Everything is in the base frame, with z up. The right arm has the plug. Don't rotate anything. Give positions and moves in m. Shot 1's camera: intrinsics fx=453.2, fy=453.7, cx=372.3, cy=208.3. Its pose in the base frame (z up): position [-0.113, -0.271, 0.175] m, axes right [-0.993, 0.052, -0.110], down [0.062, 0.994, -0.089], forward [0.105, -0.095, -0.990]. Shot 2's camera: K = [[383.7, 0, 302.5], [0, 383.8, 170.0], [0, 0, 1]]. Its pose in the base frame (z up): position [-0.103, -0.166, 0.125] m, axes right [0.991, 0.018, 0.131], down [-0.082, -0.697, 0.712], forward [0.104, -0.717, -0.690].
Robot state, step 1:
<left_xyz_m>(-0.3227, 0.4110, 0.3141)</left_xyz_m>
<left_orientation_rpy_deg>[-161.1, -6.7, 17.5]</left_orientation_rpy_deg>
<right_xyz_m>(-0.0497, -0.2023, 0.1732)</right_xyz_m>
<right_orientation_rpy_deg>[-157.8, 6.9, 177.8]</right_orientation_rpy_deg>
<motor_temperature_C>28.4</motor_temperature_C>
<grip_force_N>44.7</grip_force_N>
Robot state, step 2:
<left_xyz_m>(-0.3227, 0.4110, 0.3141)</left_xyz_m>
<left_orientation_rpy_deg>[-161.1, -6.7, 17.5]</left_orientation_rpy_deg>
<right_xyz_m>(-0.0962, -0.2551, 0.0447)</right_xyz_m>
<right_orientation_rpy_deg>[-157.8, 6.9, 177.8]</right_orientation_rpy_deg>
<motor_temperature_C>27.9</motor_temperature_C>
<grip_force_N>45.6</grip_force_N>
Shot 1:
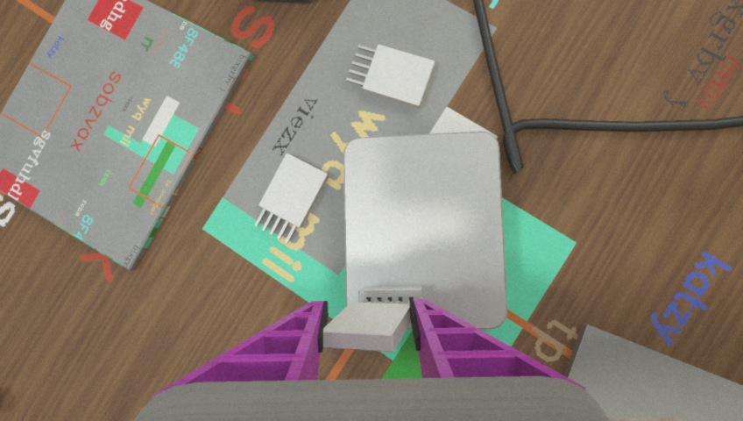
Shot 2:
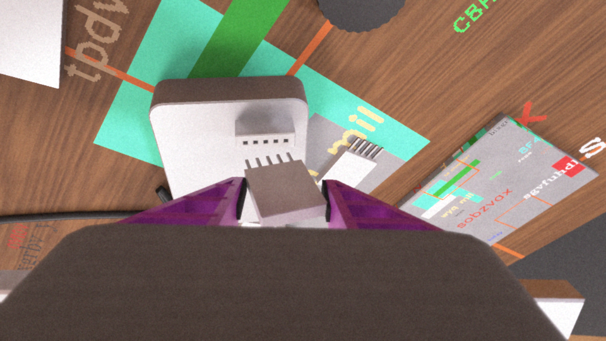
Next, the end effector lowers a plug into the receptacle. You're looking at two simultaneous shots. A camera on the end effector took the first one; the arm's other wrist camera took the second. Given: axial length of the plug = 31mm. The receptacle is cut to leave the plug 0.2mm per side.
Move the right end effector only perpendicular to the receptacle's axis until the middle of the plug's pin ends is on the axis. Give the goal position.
(-0.0962, -0.2551, 0.0447)

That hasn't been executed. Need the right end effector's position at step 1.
(-0.0497, -0.2023, 0.1732)

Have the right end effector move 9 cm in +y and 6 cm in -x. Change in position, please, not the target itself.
(-0.0600, 0.0900, 0.0000)
